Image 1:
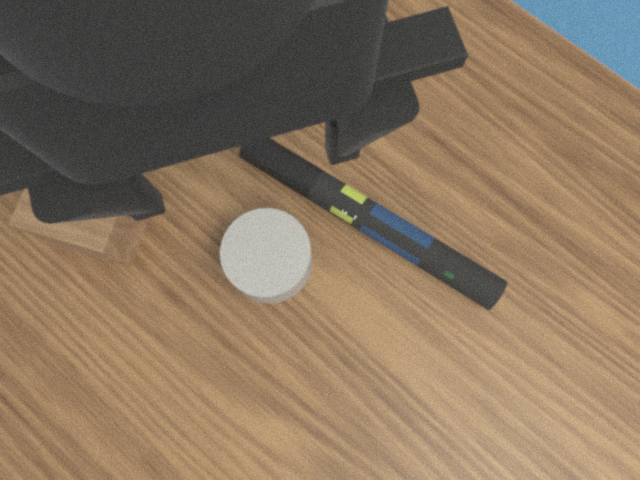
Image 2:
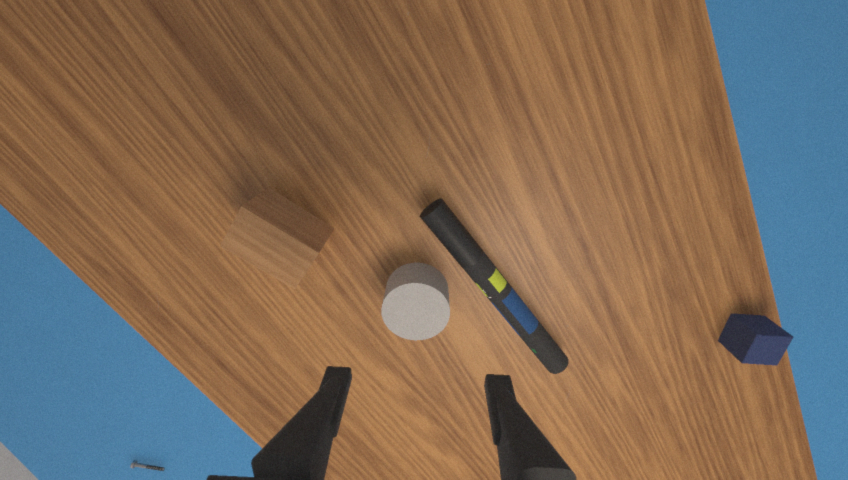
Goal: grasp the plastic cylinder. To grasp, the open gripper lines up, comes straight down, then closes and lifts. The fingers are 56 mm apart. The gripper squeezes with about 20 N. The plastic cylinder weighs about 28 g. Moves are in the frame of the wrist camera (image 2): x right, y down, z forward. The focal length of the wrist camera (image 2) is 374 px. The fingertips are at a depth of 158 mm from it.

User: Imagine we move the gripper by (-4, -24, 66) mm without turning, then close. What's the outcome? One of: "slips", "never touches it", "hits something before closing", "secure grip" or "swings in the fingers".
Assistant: secure grip

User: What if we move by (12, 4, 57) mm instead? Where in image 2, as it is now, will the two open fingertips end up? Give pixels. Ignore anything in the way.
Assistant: (392, 345) and (489, 350)

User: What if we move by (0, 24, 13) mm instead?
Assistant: (357, 416) and (480, 422)

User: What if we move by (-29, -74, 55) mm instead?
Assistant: (318, 208) and (417, 212)

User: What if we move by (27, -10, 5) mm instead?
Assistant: (416, 345) and (545, 352)

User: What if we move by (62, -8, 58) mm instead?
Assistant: (478, 323) and (575, 328)

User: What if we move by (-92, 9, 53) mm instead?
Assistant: (206, 355) and (306, 360)

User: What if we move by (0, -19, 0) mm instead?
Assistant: (351, 327) and (484, 333)
